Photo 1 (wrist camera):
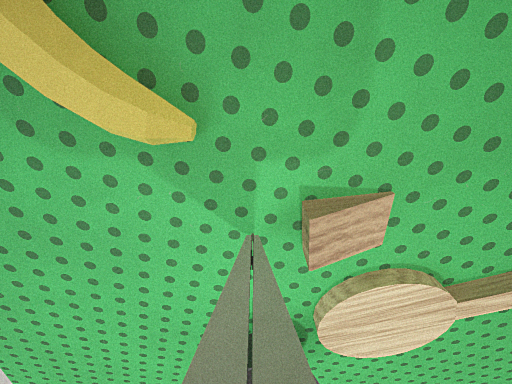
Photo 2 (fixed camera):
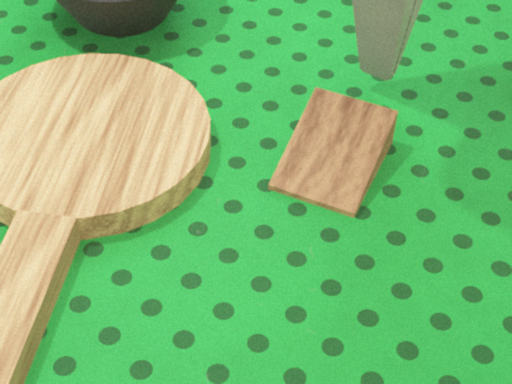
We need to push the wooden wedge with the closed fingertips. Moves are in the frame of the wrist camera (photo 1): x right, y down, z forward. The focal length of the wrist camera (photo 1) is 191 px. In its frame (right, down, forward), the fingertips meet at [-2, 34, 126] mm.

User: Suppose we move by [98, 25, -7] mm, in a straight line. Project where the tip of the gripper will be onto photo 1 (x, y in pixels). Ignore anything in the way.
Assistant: [408, 286]

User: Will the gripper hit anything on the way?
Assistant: Yes.
